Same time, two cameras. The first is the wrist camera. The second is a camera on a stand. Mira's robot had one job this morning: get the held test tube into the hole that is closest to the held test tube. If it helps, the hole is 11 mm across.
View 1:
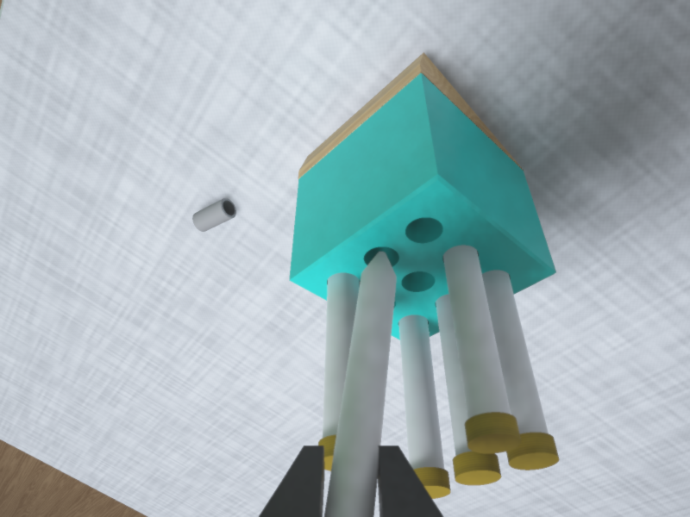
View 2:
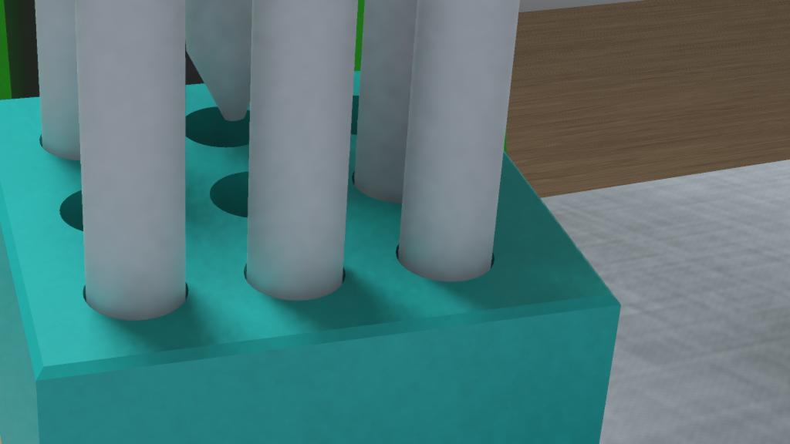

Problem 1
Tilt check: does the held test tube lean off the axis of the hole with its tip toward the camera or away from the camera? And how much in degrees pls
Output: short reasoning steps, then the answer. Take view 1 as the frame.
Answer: Tip at (381, 254)
50 mm back along its center line: (362, 404)
If it were straight, that would be at (389, 409)
The difference has a component of 3.9 px toward the camera
At about 1.79 px/mm, that's 3.9 / 1.79 = 2.2 mm
Its tail end leans asin(2.2 / 50) = 3° that way, so its tip points away from the camera
So: Away, 3 deg

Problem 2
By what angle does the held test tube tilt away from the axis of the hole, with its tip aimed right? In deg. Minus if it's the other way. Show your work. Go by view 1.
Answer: Tip at (381, 254)
50 mm back along its center line: (362, 404)
If it were straight, that would be at (389, 409)
The difference has a component of 26.5 px left
At about 4.13 px/mm, that's 26.5 / 4.13 = 6.4 mm
Its tail end leans asin(6.4 / 50) = 7° that way, so its tip points right
So: 7

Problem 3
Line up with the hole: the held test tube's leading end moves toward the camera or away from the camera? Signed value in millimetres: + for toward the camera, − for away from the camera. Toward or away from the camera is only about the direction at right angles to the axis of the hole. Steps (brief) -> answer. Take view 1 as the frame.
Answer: View 1: tip at (381, 254), hole at (381, 258)
View 2: tip at (234, 117), hole at (224, 126)
Let g be the gap along the axis, d the offset away from view 1's camera, and s the offset to the right in view 1
s ≈ 0.1 mm
In view 1 it looks -1.3 mm out along the axis: 0.76 g + 0.65 d = -1.3
In view 2 it looks 1.2 mm out along the axis: 0.89 g - 0.41 d - 0.23 s = 1.2
Solving: g = 0.3 mm, d = -2.3 mm
So: -2.3

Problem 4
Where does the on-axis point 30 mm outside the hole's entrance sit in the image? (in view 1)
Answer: (385, 342)

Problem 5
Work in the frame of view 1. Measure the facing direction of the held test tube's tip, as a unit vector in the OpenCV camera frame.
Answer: [0.13, -0.73, 0.67]

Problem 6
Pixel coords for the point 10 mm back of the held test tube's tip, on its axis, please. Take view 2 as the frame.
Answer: (228, 41)

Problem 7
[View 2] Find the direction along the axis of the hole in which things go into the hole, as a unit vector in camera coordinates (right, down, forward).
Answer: [-0.06, 0.86, 0.51]

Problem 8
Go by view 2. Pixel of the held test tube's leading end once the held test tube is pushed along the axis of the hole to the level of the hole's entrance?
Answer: (234, 119)

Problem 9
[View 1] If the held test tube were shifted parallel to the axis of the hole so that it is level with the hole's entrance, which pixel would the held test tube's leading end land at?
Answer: (381, 253)

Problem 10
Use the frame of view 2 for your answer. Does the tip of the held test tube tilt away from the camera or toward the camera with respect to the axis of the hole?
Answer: Toward

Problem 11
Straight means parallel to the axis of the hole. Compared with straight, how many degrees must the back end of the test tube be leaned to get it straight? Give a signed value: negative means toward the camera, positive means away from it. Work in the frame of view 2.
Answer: -6°

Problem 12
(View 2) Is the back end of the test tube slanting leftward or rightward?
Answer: It slants leftward.

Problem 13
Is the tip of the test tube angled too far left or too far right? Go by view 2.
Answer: Too far right
